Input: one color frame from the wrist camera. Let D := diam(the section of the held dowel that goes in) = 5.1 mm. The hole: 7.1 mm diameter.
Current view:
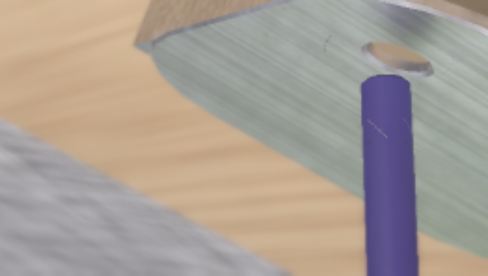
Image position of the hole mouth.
[397, 60]
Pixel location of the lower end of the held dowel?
[385, 81]
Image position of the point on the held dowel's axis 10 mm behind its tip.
[389, 176]
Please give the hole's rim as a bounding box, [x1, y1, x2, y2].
[365, 43, 430, 75]
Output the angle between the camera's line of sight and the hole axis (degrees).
69
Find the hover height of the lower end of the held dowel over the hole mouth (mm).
3.4
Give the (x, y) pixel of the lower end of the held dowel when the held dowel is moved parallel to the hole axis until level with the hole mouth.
[394, 52]
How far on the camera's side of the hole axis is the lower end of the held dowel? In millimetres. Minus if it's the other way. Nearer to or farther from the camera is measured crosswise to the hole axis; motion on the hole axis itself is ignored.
1.7
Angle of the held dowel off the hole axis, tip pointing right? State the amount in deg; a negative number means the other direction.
-19
